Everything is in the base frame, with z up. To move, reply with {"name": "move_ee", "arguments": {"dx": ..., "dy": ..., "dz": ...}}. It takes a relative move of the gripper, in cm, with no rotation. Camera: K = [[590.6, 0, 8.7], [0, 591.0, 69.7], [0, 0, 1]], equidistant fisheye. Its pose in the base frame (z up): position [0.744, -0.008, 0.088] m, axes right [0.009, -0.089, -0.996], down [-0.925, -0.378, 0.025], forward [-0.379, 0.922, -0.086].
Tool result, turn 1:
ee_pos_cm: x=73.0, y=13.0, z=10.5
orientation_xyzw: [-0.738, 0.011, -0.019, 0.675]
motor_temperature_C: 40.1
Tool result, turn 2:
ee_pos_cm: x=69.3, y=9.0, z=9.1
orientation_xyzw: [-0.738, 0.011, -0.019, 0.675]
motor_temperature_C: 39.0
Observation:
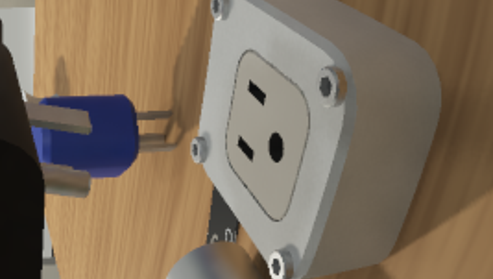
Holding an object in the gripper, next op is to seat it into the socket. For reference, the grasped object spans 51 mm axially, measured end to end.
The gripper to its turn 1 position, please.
{"name": "move_ee", "arguments": {"dx": 3.7, "dy": 4.0, "dz": 1.4}}
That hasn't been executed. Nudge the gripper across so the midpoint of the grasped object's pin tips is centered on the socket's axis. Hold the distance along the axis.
{"name": "move_ee", "arguments": {"dx": 0.5, "dy": 0.0, "dz": 0.0}}
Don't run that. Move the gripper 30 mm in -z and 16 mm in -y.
{"name": "move_ee", "arguments": {"dx": 0.0, "dy": -1.6, "dz": -3.0}}
